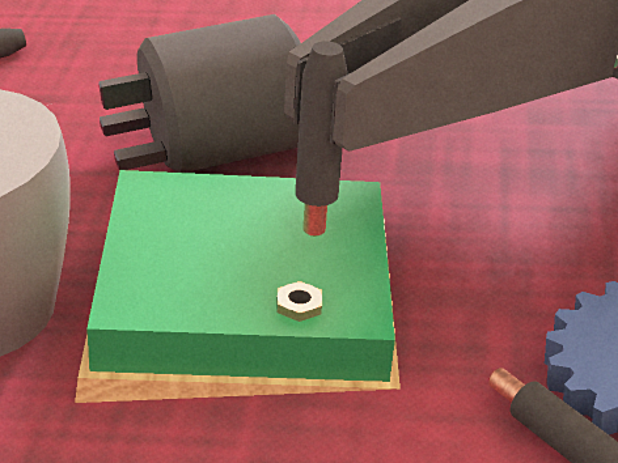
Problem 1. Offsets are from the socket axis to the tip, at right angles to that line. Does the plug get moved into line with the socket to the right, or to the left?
left

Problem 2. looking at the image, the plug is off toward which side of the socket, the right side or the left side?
the right side

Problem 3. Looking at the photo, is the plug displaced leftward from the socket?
No
